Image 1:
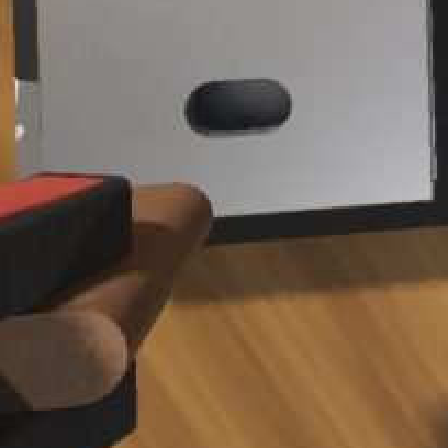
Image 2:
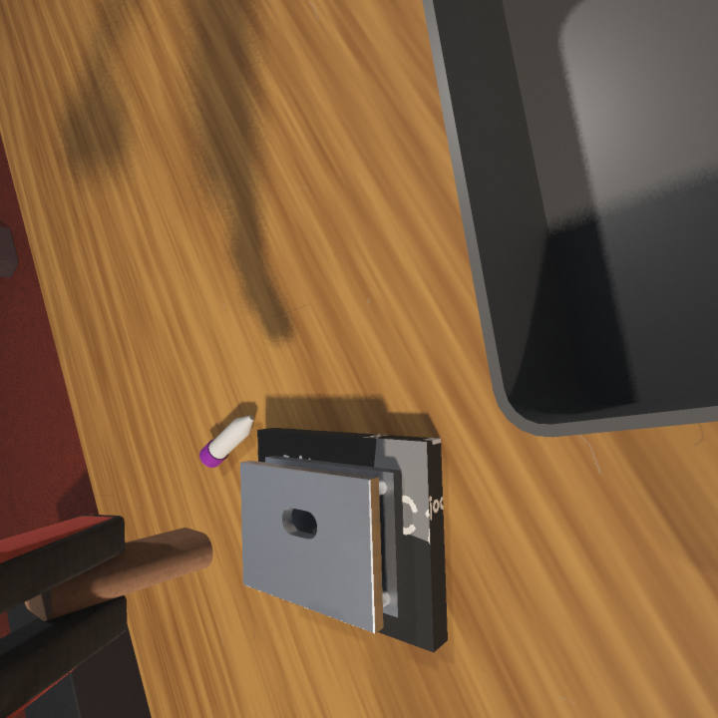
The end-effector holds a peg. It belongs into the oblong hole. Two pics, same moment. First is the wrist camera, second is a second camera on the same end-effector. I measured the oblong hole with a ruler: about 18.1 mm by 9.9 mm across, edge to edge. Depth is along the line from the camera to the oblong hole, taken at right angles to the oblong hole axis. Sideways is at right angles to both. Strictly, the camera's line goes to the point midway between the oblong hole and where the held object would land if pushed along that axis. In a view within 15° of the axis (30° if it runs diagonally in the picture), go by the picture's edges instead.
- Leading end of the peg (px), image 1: [144, 220]
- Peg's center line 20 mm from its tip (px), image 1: [97, 280]
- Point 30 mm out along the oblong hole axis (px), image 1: [197, 153]
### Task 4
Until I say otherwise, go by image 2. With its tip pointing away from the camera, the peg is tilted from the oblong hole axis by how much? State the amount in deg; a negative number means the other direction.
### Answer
0
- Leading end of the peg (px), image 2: [194, 547]
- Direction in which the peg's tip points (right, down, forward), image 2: [0.63, 0.03, 0.77]
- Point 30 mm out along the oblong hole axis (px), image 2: [230, 546]
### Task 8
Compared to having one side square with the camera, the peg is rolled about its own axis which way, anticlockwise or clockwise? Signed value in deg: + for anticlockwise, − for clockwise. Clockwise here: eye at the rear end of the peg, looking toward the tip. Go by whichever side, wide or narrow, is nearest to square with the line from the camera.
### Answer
-19
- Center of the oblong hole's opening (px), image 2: [299, 523]
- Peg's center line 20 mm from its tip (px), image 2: [126, 567]
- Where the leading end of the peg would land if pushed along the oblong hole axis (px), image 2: [305, 510]
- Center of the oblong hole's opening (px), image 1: [238, 107]
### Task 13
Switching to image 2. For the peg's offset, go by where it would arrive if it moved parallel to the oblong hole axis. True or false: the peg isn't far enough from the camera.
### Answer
True
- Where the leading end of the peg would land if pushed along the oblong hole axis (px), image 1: [218, 137]
